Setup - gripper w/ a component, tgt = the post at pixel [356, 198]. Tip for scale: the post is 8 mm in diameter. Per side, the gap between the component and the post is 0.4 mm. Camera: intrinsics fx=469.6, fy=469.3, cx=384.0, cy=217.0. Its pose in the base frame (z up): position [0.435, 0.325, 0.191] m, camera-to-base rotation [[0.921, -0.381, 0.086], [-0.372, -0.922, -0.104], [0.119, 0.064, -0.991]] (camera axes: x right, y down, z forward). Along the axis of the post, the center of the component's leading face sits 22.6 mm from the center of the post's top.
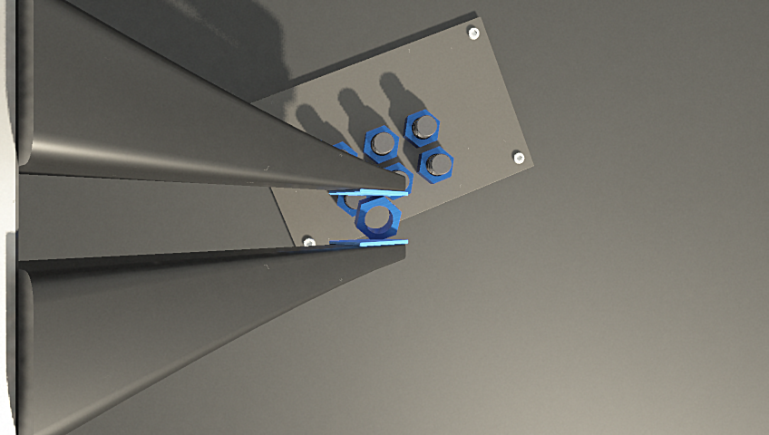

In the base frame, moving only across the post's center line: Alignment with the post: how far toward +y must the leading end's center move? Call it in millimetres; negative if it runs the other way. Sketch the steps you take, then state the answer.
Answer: Move to the right ≈ -5.0 mm, along [0.93, -0.37, 0.00]
Move toward the bottom of the picture ≈ -4.9 mm, along [-0.37, -0.93, 0.00]
y: -5.0 × -0.37 + -4.9 × -0.93 = 6.4 mm
Final answer: 6.4
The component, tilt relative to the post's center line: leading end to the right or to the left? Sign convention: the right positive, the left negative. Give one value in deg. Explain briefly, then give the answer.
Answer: Leading end at (375, 215)
10 mm back along its center line: (380, 222)
If it were straight, that would be at (379, 217)
The difference has a component of 1.6 px to the right
At about 3.3 px/mm, that's 1.6 / 3.3 = 0.5 mm
Its tail end leans asin(0.5 / 10) = 3° that way, so its leading end points to the left
Final answer: -3
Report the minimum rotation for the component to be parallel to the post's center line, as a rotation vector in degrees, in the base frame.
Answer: [-9, 1, 0]
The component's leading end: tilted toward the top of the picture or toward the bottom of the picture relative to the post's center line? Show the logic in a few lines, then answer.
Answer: Leading end at (375, 215)
10 mm back along its center line: (380, 222)
If it were straight, that would be at (379, 217)
The difference has a component of 5.0 px toward the bottom of the picture
At about 3.31 px/mm, that's 5.0 / 3.31 = 1.5 mm
Its tail end leans asin(1.5 / 10) = 9° that way, so its leading end points toward the top of the picture
Final answer: Up
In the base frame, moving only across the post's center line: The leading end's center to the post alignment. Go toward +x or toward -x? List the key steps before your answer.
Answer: Move to the right ≈ -5.0 mm, along [0.93, -0.37, 0.00]
Move toward the bottom of the picture ≈ -4.9 mm, along [-0.37, -0.93, 0.00]
x: -5.0 × 0.93 + -4.9 × -0.37 = -2.8 mm
Final answer: -x
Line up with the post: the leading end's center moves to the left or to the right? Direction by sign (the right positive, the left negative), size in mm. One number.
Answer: -5.0
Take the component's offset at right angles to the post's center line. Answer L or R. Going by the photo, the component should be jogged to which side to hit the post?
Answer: L
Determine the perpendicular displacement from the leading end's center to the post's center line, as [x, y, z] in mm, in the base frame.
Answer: [-2.8, 6.4, 0.0]
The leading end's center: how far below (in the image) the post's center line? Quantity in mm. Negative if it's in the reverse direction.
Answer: 4.9
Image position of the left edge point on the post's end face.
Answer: (345, 198)
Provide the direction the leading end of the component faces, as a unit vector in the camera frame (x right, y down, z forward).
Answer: [-0.17, -0.21, 0.96]
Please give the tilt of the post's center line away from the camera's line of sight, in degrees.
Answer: 4
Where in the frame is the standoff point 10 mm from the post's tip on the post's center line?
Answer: (357, 199)
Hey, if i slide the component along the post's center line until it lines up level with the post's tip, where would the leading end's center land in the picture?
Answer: (369, 211)
